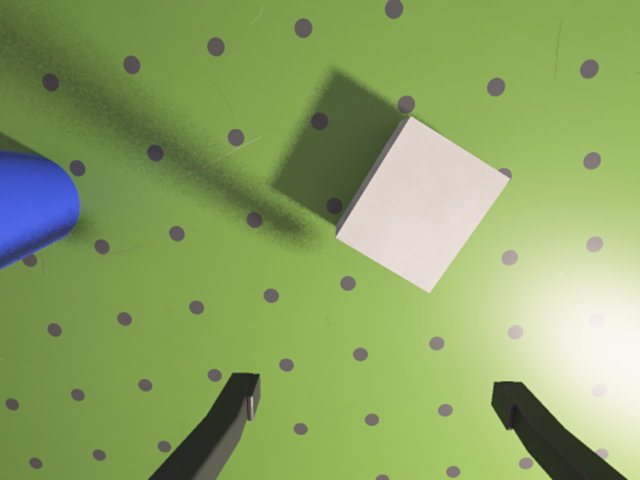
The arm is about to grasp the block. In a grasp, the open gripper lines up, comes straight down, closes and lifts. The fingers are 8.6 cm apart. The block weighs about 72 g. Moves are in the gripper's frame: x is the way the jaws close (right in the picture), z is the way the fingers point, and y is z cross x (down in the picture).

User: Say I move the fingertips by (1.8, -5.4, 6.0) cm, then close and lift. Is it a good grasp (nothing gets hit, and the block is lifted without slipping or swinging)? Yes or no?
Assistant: Yes
